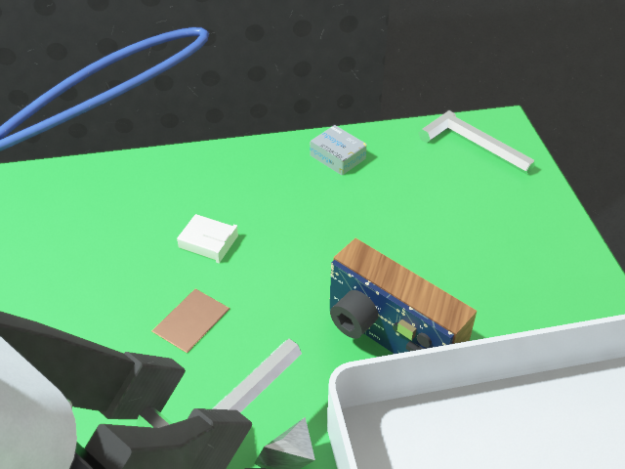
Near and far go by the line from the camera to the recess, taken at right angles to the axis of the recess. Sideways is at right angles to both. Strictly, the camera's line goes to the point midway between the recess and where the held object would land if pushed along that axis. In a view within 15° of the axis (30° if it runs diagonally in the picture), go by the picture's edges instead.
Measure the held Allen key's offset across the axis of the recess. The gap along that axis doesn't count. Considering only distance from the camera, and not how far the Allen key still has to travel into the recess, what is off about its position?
It is too close to the camera

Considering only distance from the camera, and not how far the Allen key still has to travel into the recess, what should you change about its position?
Move it farther from the camera

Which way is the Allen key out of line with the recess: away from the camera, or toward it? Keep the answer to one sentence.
It is out of line toward the camera.

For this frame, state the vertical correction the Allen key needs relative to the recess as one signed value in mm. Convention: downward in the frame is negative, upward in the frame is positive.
-8.0 mm

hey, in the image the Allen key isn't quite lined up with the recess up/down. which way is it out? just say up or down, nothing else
up

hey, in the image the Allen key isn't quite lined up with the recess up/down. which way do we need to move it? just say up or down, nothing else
down
